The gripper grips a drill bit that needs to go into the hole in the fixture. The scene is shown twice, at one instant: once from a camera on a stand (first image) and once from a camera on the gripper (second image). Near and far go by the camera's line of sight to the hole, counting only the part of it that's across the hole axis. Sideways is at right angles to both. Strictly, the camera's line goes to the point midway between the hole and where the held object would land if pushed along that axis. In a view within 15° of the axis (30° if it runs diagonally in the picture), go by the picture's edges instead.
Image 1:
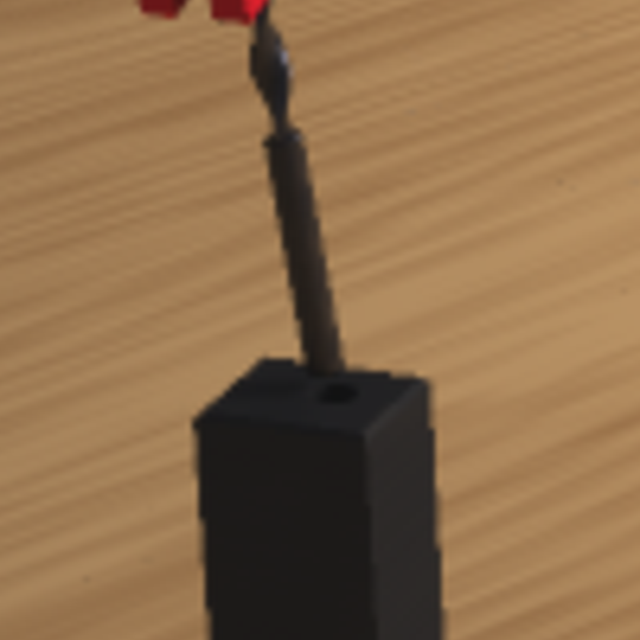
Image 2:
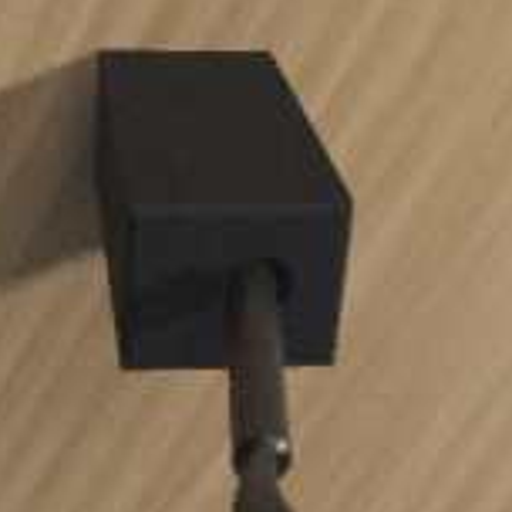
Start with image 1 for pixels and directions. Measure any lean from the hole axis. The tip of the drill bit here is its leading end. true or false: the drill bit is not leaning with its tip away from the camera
true
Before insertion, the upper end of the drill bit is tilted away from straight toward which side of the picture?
Left
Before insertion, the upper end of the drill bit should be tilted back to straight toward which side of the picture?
Right
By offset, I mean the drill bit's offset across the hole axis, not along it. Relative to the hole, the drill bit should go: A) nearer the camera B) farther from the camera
A
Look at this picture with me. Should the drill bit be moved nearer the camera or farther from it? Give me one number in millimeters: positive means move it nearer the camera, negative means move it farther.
+2.2 mm
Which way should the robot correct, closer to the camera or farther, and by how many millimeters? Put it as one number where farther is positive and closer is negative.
-2.2 mm
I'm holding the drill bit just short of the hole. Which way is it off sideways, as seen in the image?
Left.
